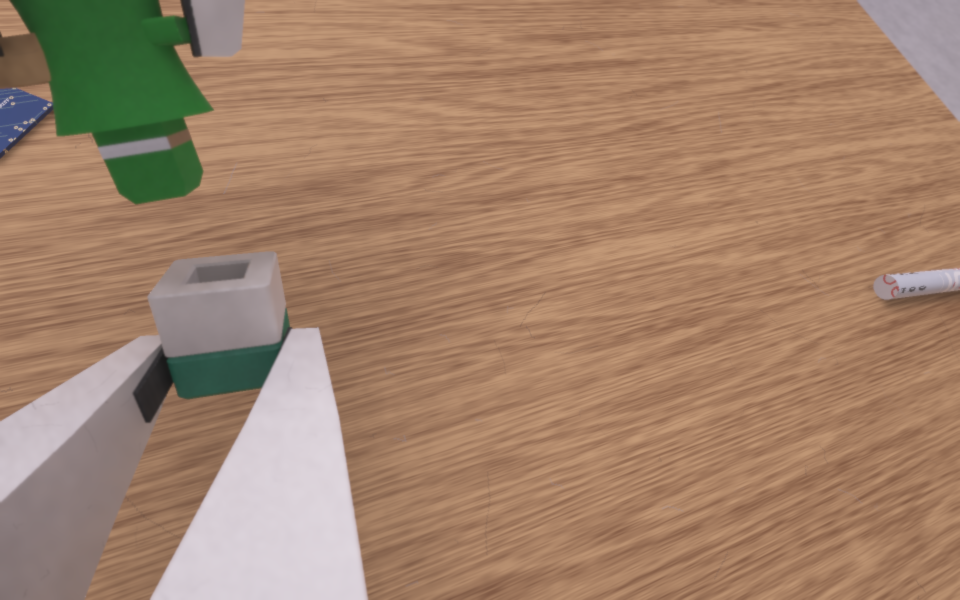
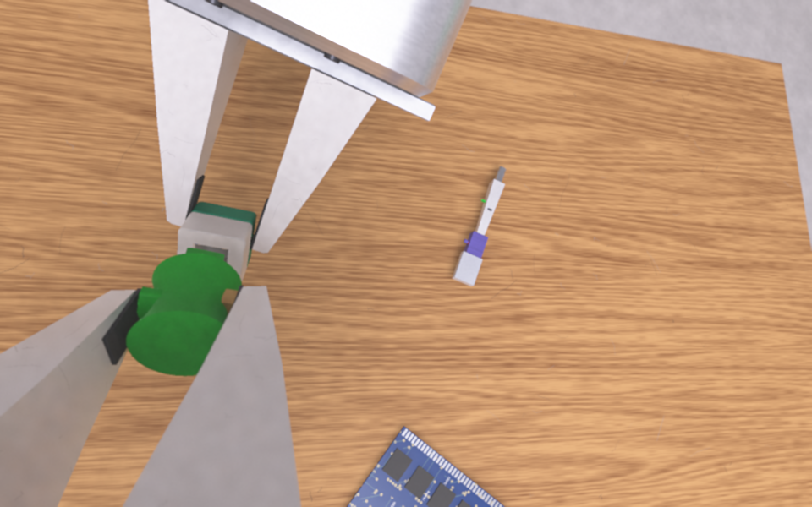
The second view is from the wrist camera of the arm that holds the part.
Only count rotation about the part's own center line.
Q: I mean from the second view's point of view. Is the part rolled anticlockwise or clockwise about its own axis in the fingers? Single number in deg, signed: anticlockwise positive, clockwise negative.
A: -20
